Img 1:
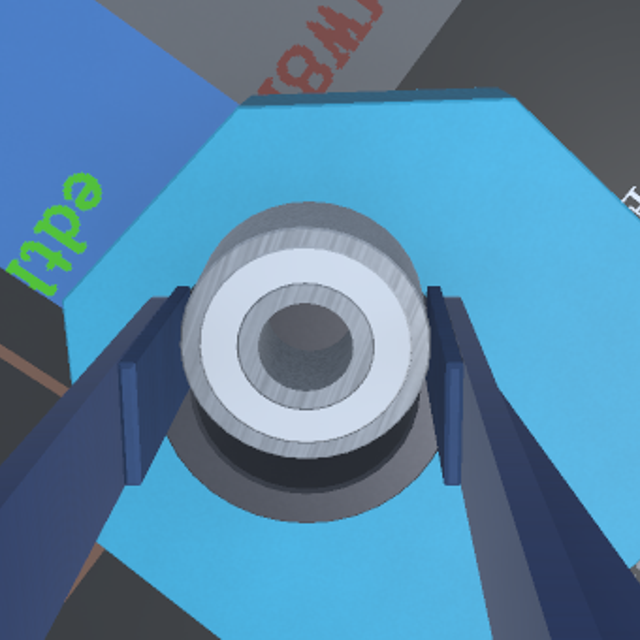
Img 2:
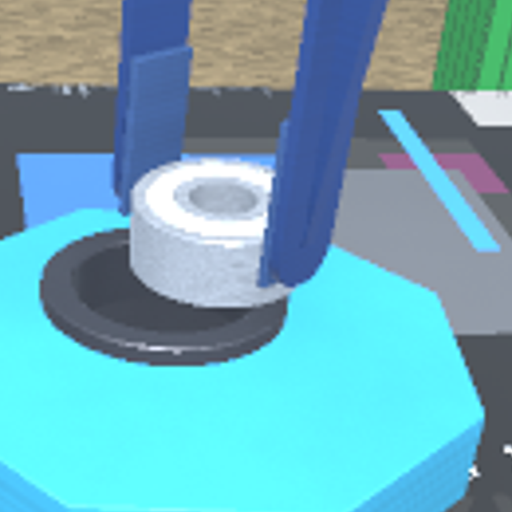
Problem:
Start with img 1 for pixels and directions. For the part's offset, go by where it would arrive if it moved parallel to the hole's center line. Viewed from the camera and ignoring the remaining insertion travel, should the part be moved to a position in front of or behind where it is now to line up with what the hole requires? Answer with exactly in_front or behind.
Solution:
behind
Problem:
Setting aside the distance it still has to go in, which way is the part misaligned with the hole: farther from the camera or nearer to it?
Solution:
Nearer
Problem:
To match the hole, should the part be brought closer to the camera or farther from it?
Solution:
Farther
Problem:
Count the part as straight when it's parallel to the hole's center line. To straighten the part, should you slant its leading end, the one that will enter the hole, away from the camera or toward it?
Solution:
away
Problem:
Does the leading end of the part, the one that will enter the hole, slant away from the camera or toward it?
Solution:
toward
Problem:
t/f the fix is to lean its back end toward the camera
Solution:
true
